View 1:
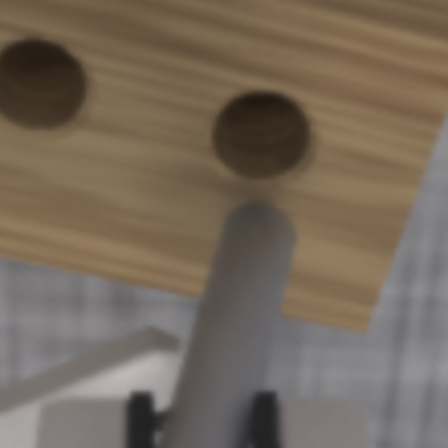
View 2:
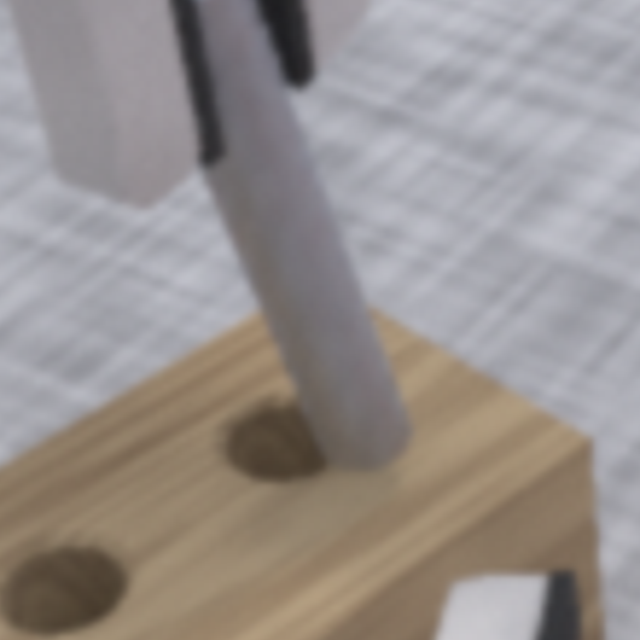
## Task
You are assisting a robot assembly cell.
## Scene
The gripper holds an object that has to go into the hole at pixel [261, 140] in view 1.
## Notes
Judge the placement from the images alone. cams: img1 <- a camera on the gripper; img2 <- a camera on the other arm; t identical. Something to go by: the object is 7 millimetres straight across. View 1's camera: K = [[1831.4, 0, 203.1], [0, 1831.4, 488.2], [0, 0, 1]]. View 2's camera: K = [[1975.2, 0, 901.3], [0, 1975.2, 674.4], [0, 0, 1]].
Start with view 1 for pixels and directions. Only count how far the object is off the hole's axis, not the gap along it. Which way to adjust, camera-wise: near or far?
Near.
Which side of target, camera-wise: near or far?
Far.
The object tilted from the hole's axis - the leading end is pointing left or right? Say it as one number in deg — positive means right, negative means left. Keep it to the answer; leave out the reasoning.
8
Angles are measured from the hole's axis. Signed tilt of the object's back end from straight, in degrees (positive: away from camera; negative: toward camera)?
-4°
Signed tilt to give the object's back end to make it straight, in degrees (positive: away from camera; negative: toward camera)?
+4°
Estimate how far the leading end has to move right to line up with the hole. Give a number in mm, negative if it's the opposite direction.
0.5
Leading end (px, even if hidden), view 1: (260, 231)
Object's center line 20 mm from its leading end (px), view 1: (231, 341)
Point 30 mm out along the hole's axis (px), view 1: (270, 325)
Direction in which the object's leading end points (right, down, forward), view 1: [0.14, -0.57, 0.81]
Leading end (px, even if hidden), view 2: (369, 444)
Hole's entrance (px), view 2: (283, 436)
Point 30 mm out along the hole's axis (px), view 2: (208, 98)
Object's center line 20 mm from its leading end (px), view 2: (290, 246)
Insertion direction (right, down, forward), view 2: [-0.07, 0.66, 0.75]
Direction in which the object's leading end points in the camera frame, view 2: [0.05, 0.57, 0.82]
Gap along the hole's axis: 2.5 mm
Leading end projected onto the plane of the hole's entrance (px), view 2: (373, 468)
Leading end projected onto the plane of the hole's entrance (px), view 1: (259, 217)
